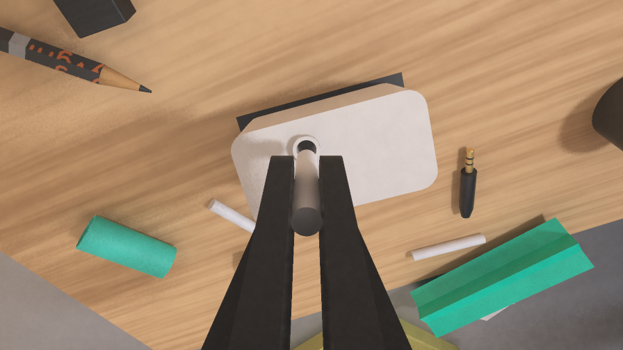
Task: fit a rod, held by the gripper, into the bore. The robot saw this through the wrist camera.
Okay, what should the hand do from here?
It's lined up and straight, so guide it straight in.
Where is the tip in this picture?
[306, 159]
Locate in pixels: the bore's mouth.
[306, 150]
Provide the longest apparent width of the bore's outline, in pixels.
20
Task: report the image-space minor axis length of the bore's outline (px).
19
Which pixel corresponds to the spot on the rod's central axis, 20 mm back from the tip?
[306, 181]
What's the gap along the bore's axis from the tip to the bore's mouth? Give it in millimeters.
Can't tell exactly from nearly end-on: about 8 to 20 mm. A look from the side would help.
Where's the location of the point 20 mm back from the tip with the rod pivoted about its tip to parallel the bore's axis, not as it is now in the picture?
[306, 180]
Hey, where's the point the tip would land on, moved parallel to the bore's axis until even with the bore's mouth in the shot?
[306, 150]
